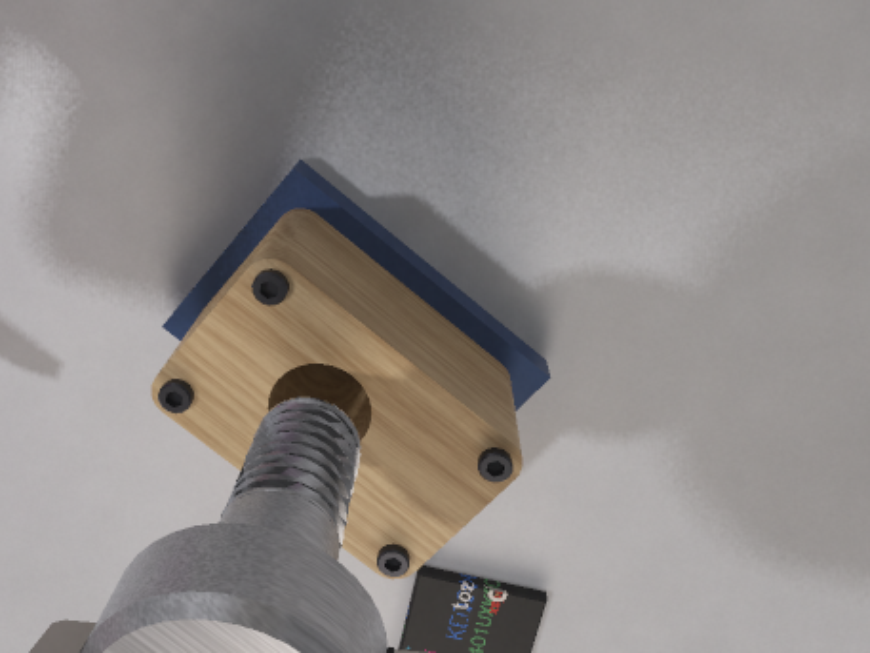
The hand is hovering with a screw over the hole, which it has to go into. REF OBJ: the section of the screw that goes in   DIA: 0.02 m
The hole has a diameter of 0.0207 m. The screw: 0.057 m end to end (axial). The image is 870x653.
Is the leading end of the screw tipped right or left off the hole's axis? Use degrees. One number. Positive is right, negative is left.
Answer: 1
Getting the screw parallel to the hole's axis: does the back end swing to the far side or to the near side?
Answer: Near side
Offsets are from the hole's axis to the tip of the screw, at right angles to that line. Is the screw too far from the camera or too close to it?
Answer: Too far from the camera, by 1.0 mm.
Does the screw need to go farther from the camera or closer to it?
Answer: Closer to the camera, by 1.0 mm.
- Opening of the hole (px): (319, 410)
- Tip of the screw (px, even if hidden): (310, 440)
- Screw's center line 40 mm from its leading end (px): (255, 615)
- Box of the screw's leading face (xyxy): [262, 398, 358, 480]
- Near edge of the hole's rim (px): (332, 365)
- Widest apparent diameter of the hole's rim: 105 px
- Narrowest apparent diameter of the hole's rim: 91 px
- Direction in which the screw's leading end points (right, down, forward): [0.11, -0.32, 0.94]
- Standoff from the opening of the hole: 8.8 mm
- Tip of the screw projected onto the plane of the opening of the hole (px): (317, 414)
